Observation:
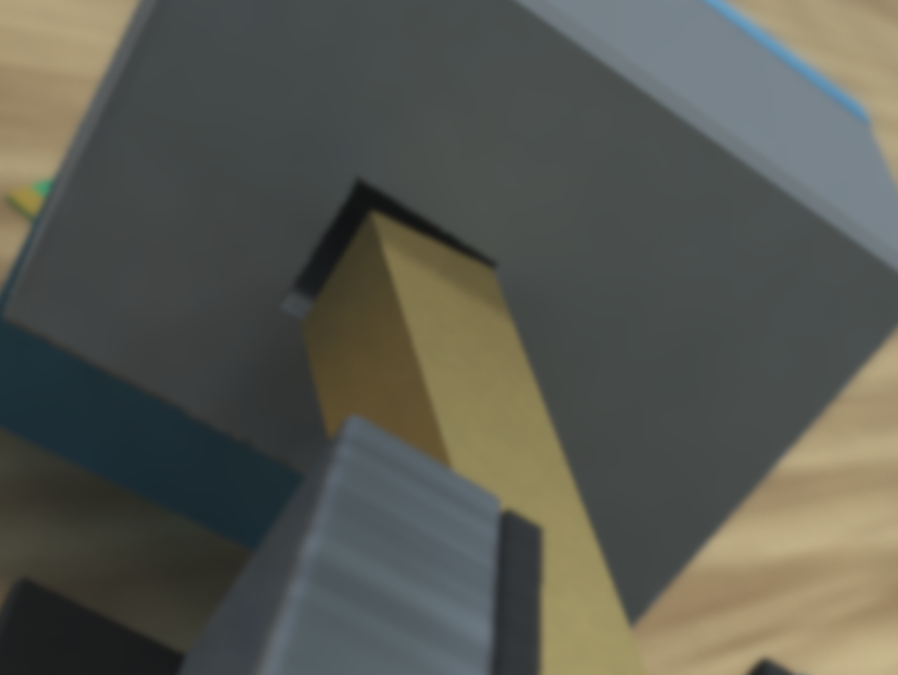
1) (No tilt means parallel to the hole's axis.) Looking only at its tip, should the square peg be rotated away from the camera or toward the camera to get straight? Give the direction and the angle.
Away from the camera, 6°
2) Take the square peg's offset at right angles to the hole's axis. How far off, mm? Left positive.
-0.6 mm
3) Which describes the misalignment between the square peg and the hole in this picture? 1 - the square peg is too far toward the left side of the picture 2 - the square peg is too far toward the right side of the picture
2
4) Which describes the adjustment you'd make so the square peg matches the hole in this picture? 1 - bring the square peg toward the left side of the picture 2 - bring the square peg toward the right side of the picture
1
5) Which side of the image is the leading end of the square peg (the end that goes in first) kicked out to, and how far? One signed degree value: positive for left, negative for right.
12°
